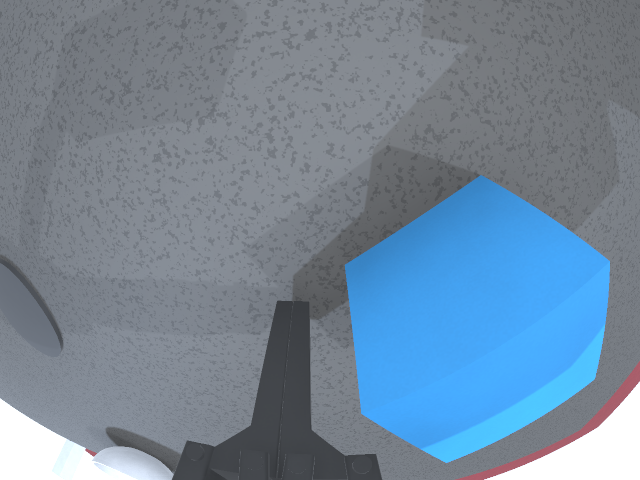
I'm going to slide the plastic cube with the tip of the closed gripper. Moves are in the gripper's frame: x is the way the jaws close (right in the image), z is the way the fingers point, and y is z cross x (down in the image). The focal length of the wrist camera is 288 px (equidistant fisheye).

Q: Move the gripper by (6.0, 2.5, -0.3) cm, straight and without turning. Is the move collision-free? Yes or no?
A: No
